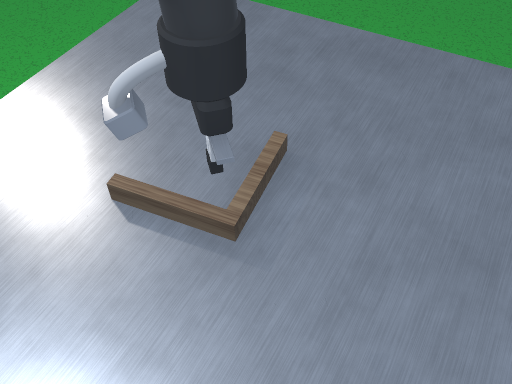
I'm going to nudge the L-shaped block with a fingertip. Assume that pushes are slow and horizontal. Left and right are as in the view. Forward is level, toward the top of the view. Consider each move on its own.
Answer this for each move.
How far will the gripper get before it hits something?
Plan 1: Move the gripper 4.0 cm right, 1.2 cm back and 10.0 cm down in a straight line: About 7.1 cm
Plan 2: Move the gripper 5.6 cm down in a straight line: All the way
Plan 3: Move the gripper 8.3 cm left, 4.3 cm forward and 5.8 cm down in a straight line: All the way
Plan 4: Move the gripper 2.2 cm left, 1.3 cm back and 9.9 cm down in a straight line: About 6.8 cm
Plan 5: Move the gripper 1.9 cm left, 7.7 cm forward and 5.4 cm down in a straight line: All the way
